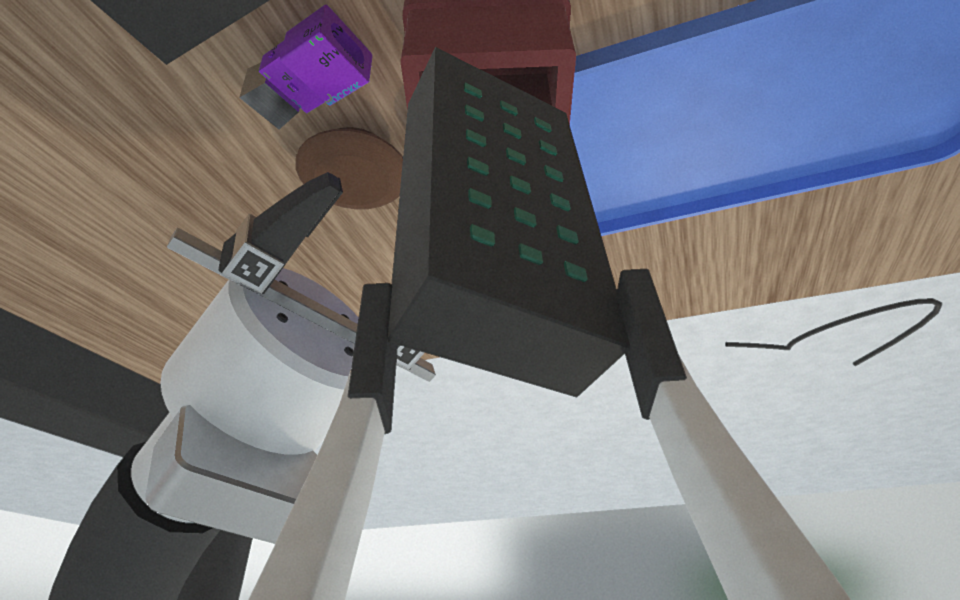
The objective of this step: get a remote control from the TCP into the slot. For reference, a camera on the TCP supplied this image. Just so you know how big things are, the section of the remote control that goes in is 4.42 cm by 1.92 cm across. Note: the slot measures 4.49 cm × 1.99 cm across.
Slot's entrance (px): x=489, y=96
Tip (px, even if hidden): x=488, y=107
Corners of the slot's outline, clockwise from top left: x=418, y=71, x=558, y=66, x=554, y=120, x=425, y=125
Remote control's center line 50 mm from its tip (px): x=498, y=208
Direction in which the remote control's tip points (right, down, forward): [-0.04, -0.72, 0.70]
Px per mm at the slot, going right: 3.0
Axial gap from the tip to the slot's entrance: 18.9 mm
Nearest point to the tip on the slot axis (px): x=490, y=129
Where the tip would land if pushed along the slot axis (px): x=487, y=75

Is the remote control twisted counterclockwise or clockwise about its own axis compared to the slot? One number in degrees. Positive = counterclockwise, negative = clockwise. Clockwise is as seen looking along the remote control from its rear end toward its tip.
-30

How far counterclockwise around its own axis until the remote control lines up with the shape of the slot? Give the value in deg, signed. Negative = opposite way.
30

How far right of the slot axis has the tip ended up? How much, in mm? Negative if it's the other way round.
-0.4

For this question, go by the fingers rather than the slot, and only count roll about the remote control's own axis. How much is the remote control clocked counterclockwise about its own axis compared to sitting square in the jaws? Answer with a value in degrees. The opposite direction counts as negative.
-30

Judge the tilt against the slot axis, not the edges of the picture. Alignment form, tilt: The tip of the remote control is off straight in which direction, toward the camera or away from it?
The tip is off straight by 4° away from the camera.

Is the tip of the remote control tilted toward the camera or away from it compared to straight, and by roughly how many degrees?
Away from the camera, 4°

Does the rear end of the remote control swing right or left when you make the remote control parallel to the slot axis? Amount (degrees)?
Left, 2°

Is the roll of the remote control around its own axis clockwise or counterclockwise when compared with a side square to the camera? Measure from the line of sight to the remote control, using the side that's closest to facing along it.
Clockwise

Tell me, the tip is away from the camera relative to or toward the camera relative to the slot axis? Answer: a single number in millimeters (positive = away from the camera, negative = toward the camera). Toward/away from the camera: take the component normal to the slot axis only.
-7.5

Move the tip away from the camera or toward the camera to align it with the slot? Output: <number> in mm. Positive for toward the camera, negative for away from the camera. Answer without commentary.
-7.5
